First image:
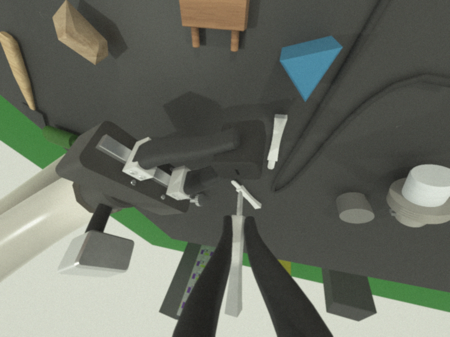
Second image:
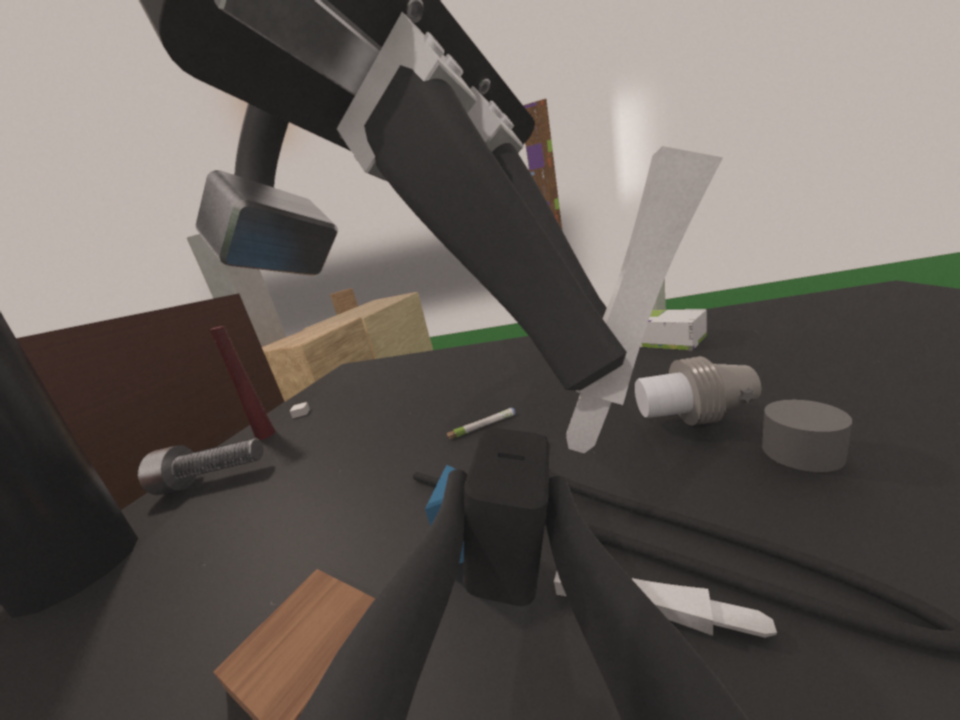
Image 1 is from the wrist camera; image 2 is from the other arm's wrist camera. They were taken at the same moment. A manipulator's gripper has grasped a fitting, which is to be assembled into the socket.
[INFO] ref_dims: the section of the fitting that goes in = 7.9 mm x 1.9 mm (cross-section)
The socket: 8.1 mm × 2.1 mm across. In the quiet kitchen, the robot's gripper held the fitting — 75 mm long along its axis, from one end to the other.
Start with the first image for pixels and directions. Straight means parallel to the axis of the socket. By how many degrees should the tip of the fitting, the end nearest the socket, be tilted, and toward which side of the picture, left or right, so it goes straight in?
7.2° to the right
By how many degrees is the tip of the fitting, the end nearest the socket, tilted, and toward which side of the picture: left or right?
7.2° to the left
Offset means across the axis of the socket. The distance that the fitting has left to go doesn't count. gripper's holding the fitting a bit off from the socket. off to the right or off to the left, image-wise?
to the right
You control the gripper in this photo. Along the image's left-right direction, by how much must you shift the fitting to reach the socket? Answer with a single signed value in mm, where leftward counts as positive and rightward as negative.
+5.1 mm
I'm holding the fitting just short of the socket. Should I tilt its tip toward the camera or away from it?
Away from the camera.
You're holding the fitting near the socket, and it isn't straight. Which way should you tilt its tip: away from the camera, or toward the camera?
away
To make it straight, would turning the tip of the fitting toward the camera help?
No
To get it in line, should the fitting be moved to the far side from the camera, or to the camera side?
To the camera side, 17.7 mm.
